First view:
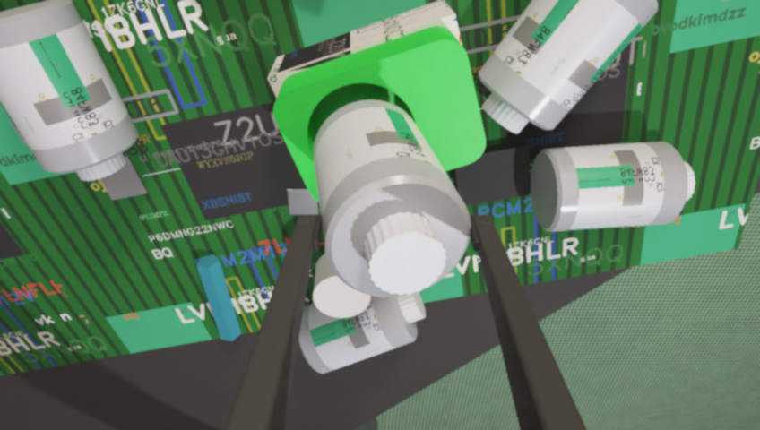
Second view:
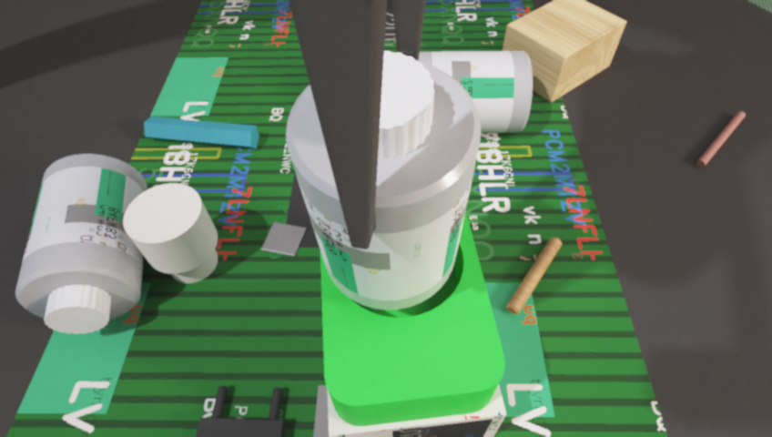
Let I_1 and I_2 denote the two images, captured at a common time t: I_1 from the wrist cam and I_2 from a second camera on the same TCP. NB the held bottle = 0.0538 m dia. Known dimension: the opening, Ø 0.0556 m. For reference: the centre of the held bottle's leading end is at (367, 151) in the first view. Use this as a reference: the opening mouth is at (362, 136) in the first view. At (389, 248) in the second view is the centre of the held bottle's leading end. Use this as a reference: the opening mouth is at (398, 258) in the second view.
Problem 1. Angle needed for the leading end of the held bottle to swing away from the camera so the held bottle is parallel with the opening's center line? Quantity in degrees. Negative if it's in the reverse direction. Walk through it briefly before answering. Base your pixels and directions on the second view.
If it were straight, the held bottle would be seen about 34° from end-on
It's seen about 27° from end-on
Its back end leans 34 - 27 = 7° toward the camera, so its leading end points away from the camera
Answer: -7
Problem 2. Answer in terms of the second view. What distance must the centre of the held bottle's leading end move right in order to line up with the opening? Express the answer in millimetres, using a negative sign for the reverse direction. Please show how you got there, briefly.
Leading end at (389, 248), opening at (398, 258)
Gap along the axis ≈ 10.1 mm
Pushed straight in, it lands at (390, 262)
Its miss has a component of 8.8 px left
Scale that way ≈ 2.33 px/mm
Offset = 8.8 / 2.33 = 3.8 mm
Answer: 3.8
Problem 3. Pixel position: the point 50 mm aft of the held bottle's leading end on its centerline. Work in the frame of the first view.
(386, 203)
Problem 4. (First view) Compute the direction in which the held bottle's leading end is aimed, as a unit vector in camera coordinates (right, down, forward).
[-0.17, -0.53, 0.83]
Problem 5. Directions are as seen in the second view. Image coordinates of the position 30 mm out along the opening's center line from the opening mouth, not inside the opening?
(398, 215)
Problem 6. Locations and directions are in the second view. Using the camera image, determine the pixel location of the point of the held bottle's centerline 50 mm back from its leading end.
(385, 179)
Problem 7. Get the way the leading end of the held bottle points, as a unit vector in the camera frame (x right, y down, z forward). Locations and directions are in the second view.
[0.03, 0.50, 0.87]
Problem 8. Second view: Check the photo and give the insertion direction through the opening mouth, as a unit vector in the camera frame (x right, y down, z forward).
[0.02, 0.61, 0.80]
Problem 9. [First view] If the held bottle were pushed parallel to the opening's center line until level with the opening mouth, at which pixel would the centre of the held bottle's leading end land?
(367, 142)
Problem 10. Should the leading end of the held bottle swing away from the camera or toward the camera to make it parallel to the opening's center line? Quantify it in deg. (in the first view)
Toward, 1°
